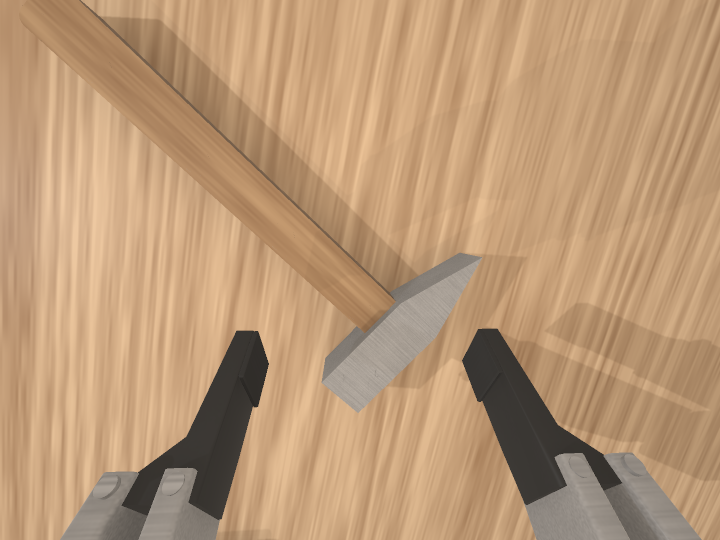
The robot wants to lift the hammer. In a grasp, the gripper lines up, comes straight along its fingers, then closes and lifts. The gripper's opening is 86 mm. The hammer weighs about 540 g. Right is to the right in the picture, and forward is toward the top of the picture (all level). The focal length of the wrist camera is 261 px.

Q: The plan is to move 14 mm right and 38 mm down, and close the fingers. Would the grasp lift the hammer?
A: No

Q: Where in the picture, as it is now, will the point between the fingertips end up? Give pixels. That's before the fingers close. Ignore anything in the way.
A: (387, 316)
